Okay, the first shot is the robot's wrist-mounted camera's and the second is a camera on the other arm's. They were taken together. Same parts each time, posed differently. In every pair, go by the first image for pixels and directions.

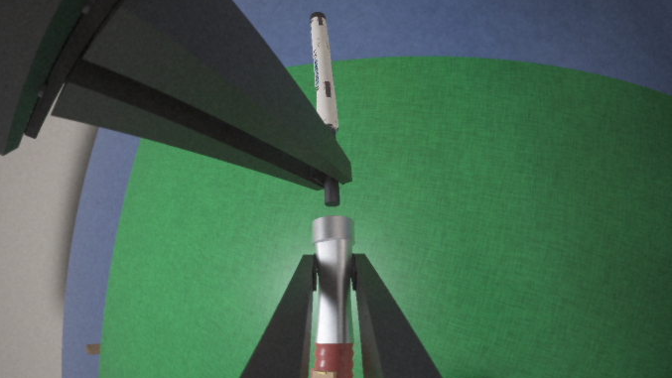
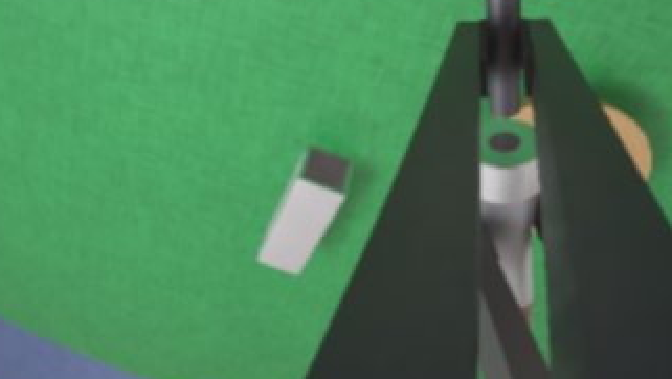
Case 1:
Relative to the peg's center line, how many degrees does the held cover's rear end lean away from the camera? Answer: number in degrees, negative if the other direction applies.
0
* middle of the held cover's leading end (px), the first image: (333, 222)
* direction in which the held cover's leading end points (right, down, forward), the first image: [0.03, -0.96, 0.29]

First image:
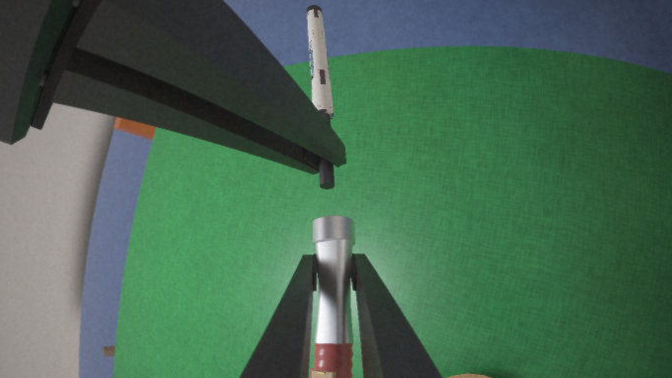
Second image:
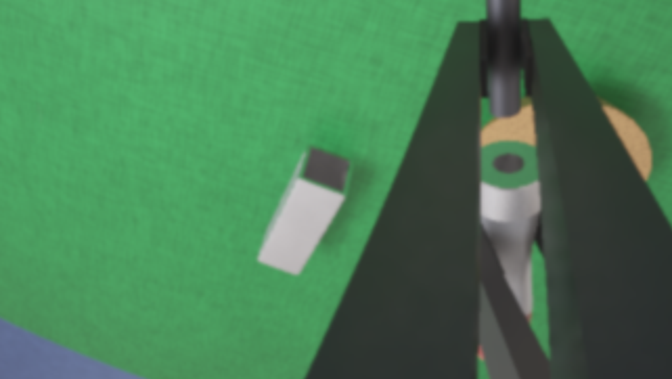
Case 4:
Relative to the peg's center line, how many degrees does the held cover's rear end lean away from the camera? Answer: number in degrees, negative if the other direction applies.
1
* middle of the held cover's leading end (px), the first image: (333, 222)
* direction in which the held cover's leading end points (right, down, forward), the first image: [0.03, -0.96, 0.28]

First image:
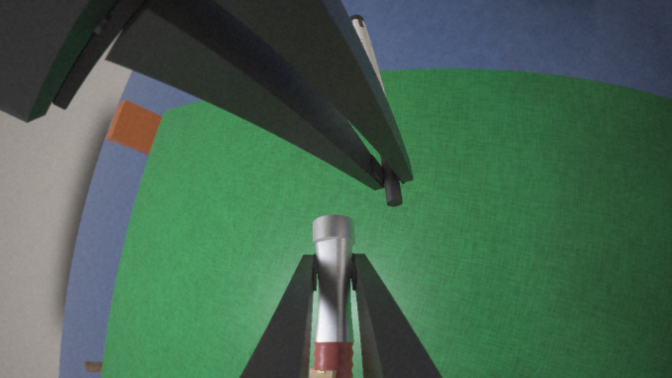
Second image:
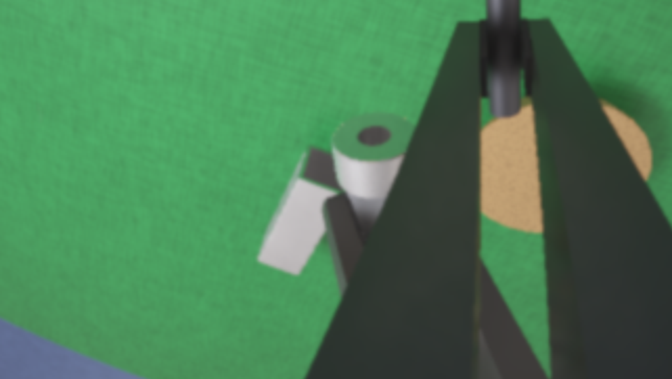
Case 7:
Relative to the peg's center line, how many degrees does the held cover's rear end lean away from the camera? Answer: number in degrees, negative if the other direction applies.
1
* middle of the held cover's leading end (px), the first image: (333, 222)
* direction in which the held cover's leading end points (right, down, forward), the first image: [0.04, -0.94, 0.34]

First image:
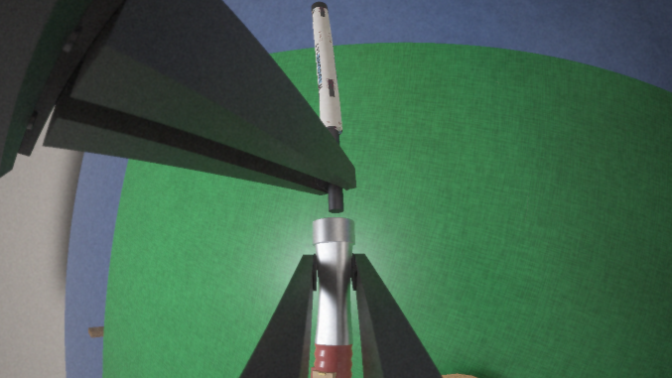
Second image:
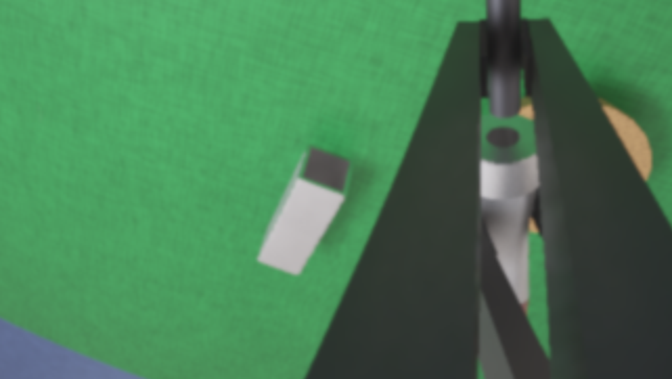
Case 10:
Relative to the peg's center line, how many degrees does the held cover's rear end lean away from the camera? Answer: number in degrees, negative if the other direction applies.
1
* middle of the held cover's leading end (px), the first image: (333, 222)
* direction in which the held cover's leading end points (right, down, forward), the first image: [0.01, -0.98, 0.19]

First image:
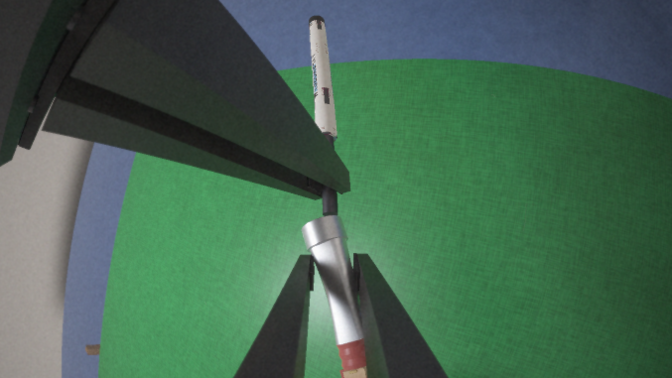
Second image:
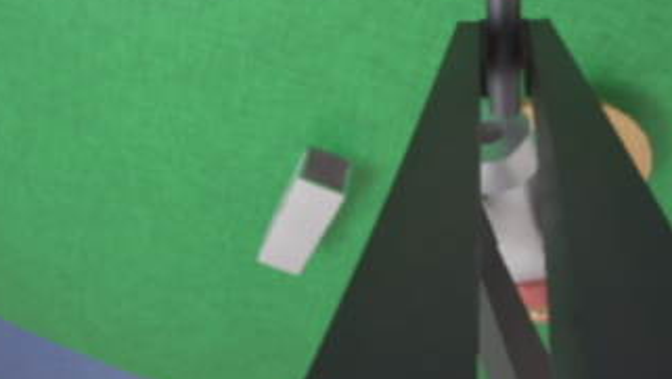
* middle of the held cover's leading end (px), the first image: (321, 224)
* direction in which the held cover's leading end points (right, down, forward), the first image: [-0.24, -0.92, 0.31]

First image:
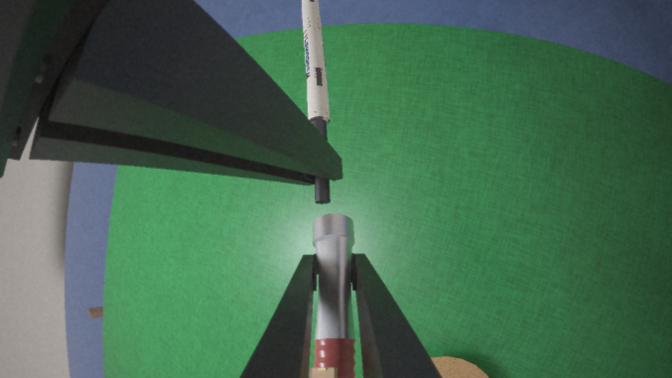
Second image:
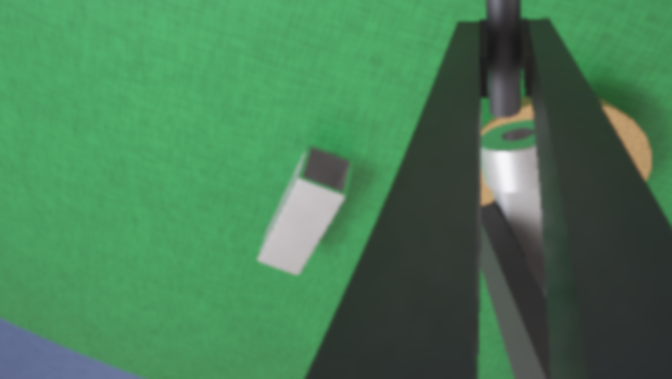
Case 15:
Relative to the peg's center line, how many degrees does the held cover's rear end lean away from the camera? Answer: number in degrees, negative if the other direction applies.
-17
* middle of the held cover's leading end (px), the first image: (332, 223)
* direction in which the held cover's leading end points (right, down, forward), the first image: [0.05, -0.90, 0.42]
